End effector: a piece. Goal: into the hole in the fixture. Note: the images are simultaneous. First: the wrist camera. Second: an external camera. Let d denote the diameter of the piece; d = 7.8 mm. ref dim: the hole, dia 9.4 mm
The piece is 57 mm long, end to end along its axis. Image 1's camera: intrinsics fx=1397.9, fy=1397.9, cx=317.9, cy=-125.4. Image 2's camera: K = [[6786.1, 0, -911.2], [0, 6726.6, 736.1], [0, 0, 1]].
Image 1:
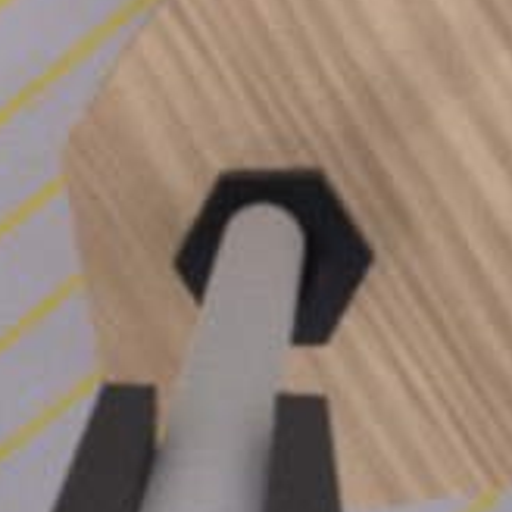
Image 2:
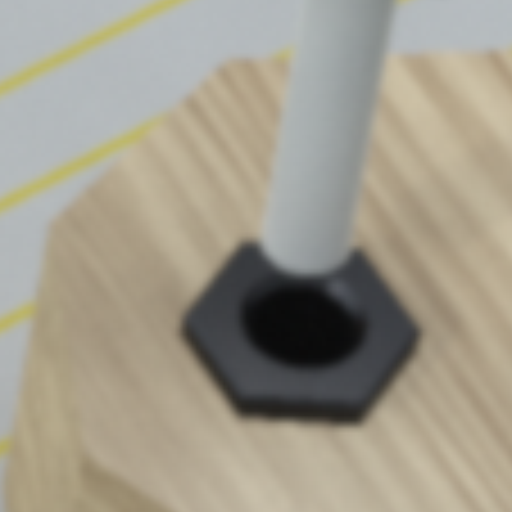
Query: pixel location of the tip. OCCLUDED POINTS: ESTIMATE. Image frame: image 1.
(263, 243)
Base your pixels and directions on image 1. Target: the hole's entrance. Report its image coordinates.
(272, 264)
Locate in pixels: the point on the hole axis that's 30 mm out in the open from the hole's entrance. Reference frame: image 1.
(256, 408)
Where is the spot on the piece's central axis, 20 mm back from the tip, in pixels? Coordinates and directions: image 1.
(245, 325)
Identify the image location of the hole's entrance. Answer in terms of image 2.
(303, 320)
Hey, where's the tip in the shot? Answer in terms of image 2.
(306, 240)
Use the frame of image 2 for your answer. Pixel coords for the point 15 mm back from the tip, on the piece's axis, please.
(326, 126)
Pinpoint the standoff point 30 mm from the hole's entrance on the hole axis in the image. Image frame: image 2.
(354, 99)
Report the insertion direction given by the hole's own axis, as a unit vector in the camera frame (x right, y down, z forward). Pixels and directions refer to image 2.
[0.01, 0.57, 0.82]
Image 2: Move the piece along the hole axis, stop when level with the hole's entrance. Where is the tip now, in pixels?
(296, 280)
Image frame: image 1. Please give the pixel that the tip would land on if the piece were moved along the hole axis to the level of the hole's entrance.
(265, 222)
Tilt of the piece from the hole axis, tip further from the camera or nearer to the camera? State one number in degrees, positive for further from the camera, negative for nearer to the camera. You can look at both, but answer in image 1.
2
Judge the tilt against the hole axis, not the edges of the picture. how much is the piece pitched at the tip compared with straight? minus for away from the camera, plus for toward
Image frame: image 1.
-2°
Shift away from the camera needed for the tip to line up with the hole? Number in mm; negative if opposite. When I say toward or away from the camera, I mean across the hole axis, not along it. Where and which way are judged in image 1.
4.2
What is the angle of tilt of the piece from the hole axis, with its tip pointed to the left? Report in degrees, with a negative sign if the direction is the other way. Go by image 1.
-2
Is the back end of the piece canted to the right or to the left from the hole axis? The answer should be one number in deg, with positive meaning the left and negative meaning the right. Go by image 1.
2
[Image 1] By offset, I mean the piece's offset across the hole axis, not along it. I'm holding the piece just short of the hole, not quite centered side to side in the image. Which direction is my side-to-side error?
Leftward.
